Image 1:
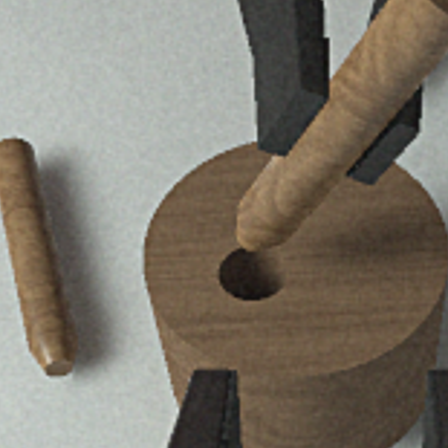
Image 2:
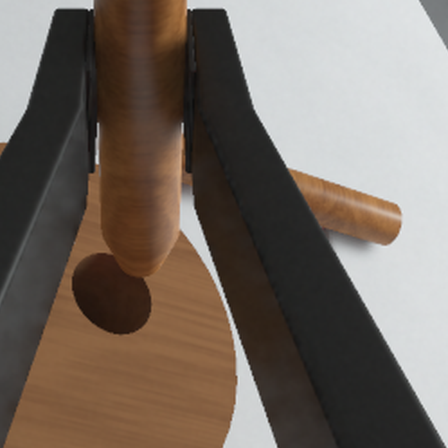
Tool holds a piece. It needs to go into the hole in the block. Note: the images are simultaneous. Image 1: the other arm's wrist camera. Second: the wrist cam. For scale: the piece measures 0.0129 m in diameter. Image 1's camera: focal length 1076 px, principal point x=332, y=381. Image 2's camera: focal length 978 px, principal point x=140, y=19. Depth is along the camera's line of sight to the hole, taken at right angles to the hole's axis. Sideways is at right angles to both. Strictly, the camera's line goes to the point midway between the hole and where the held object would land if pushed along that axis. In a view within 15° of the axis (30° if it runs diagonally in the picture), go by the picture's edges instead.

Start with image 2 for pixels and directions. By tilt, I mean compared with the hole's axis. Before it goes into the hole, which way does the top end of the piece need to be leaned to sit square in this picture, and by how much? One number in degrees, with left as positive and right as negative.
-26°
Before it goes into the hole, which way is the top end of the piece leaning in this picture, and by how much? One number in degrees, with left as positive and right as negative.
26°
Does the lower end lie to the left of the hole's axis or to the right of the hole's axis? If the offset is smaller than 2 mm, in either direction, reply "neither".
neither
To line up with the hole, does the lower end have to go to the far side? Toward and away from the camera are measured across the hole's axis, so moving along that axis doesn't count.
yes
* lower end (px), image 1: x=251, y=237
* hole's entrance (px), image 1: x=253, y=272
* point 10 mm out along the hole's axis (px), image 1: x=250, y=244
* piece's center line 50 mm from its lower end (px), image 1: x=363, y=96
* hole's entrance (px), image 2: x=112, y=292
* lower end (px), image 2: x=140, y=259
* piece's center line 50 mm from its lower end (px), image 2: x=140, y=17
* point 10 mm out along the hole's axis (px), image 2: x=138, y=263
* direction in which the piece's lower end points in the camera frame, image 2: [0.00, 0.81, 0.58]
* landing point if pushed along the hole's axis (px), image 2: x=109, y=294
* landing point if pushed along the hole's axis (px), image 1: x=255, y=270
